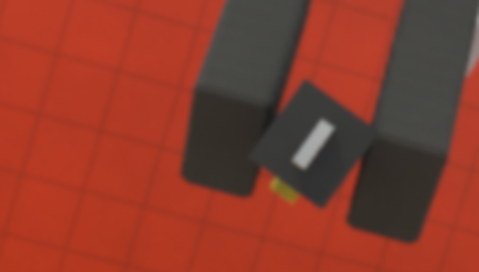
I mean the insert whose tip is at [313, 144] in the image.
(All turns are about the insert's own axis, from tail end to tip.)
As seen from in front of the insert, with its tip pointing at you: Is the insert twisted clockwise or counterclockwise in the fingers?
clockwise

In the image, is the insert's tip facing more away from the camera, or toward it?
toward

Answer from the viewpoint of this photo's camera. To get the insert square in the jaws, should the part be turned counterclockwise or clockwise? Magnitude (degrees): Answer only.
20 deg counterclockwise

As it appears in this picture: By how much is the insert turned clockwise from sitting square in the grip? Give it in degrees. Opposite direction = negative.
20

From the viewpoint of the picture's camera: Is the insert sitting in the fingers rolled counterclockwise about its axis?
no
